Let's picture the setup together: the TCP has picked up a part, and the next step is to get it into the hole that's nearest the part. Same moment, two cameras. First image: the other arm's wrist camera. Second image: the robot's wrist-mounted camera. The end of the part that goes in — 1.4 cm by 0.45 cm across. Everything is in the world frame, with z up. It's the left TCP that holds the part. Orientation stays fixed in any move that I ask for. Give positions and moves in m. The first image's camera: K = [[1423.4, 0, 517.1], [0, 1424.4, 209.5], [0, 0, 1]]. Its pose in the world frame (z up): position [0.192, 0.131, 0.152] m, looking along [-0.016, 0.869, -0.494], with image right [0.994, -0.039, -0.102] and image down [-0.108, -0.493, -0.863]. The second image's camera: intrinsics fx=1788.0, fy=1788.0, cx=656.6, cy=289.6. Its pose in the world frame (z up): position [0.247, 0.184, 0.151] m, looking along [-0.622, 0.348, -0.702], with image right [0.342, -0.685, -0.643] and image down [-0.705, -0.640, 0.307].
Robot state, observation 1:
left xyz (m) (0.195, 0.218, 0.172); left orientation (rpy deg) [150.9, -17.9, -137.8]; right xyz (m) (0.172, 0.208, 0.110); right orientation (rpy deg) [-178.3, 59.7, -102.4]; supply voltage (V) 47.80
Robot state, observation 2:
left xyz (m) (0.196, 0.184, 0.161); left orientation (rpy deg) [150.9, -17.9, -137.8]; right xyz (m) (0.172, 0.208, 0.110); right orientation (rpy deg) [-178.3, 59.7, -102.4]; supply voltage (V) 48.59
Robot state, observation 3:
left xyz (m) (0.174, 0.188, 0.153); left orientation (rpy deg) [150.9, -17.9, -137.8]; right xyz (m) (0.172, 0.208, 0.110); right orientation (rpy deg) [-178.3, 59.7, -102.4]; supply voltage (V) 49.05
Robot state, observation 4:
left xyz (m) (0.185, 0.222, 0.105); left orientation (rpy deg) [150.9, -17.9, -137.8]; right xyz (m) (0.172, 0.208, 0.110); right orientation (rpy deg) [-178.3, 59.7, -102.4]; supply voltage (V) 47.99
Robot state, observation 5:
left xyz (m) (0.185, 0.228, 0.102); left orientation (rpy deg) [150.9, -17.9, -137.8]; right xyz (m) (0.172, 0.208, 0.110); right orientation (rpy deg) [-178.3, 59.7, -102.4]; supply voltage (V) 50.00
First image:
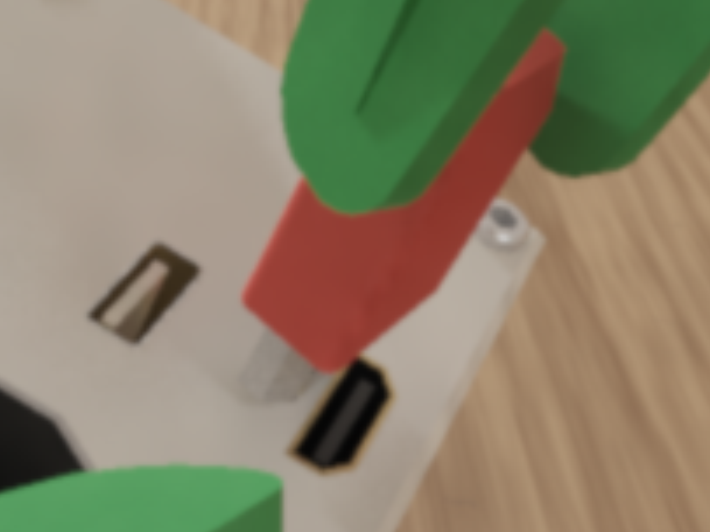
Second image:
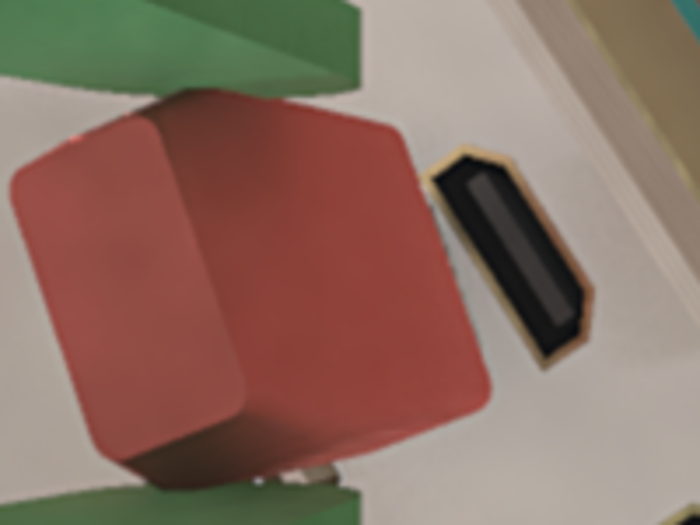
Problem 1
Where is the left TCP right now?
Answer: (0.185, 0.228, 0.102)
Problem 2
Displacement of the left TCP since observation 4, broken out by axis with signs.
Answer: (0.000, 0.006, -0.003)
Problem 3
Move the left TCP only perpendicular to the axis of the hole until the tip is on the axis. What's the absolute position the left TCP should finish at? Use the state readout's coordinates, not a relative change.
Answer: (0.189, 0.226, 0.099)
